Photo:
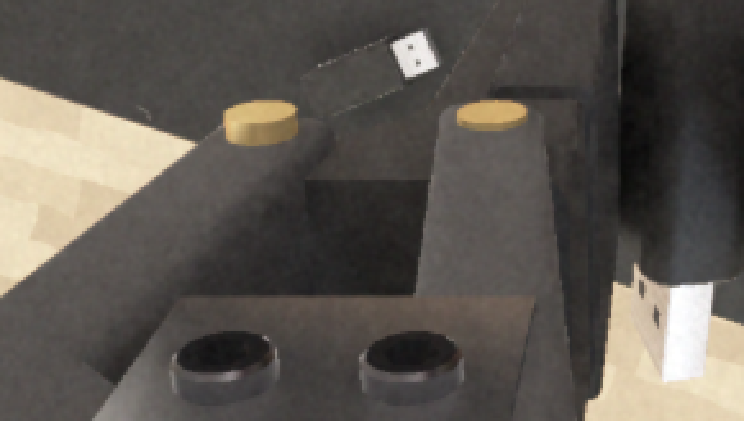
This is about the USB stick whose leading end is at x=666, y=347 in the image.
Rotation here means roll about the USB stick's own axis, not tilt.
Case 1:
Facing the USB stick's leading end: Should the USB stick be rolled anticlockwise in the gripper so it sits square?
Yes
